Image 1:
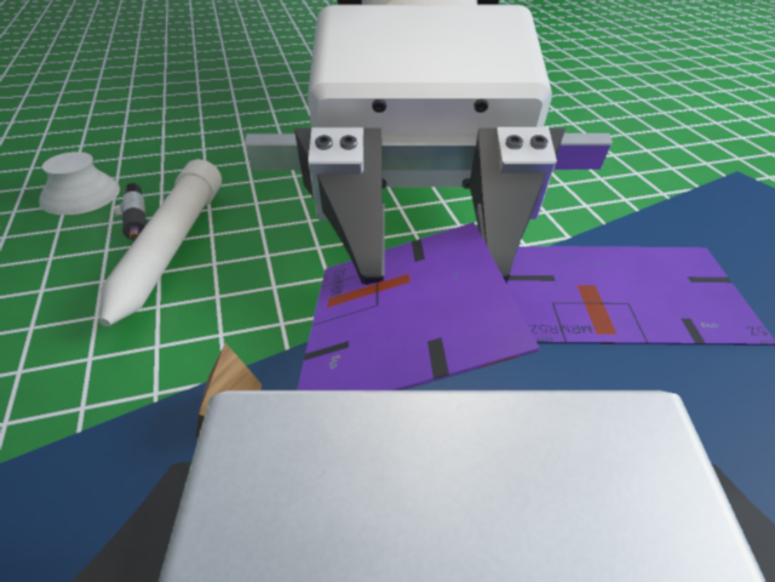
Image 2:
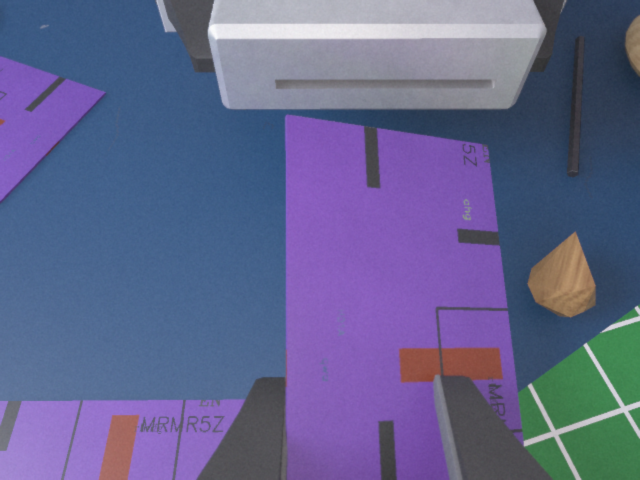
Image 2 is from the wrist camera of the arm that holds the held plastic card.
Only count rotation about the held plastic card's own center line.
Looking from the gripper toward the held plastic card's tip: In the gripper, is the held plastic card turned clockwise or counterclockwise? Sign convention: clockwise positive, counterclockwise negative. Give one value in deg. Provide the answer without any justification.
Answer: +18

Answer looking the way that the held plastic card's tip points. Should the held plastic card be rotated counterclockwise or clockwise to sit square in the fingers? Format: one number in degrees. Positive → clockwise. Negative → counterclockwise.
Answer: -18

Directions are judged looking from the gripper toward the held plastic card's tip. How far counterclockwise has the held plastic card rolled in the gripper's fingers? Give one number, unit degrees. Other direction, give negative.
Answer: -18

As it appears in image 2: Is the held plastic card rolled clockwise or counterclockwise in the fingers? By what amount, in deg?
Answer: Clockwise, 18 degrees

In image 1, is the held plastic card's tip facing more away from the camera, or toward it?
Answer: Toward
